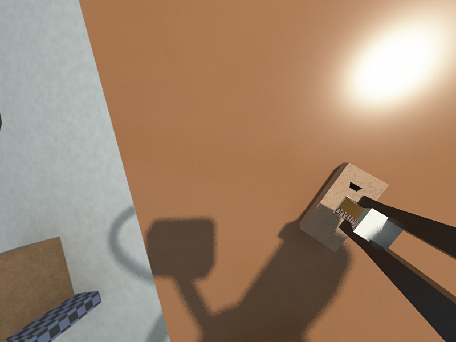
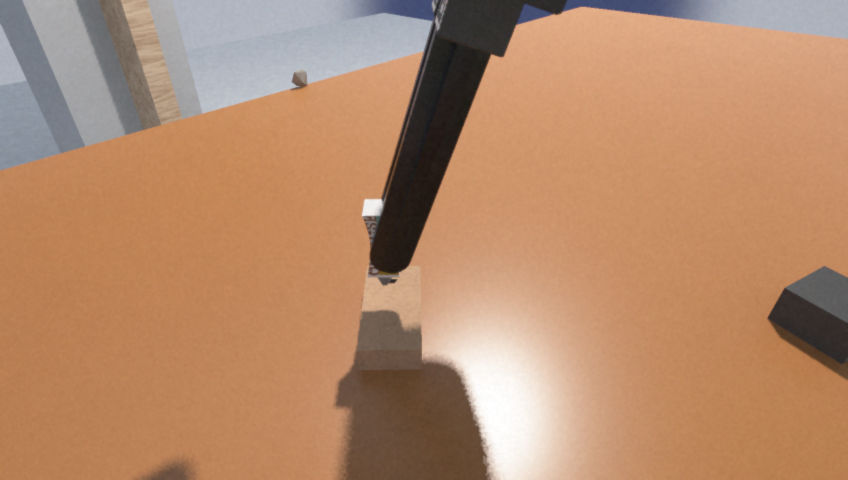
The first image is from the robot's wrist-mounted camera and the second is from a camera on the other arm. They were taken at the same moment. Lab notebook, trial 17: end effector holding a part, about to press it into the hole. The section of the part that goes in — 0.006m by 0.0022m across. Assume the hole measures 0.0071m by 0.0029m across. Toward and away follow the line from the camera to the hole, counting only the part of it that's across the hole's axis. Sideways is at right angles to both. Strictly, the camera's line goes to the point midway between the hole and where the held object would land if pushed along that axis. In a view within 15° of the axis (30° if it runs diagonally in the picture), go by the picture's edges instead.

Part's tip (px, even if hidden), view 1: (344, 207)
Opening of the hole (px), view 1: (354, 187)
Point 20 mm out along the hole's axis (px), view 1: (370, 192)
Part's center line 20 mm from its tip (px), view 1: (359, 217)
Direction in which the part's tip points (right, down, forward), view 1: [0.26, -0.04, 0.96]
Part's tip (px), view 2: (385, 284)
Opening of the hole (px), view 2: (389, 281)
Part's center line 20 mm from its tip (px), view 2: (382, 245)
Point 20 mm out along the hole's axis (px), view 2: (387, 244)
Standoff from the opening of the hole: 9 mm
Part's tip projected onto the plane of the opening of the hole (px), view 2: (385, 301)
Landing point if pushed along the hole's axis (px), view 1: (339, 203)
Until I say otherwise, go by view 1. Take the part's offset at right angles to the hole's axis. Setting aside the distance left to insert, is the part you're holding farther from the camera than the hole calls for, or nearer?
Nearer
